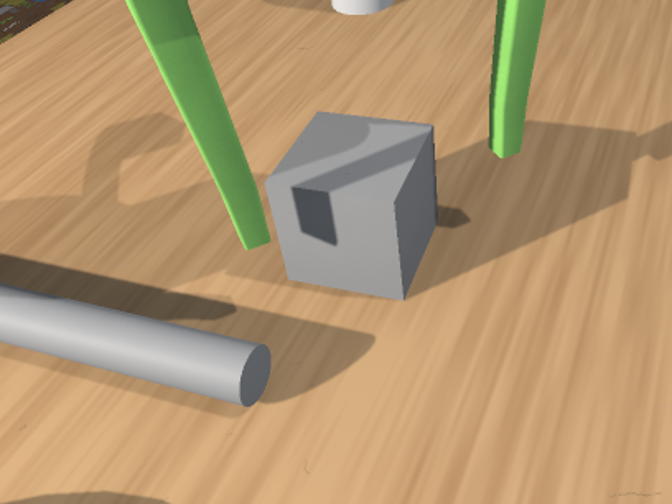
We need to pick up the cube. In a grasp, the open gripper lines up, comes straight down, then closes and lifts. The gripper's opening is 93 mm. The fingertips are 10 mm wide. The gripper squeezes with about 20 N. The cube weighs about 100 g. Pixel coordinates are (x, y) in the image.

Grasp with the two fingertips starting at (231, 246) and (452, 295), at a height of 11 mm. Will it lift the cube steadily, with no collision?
Yes
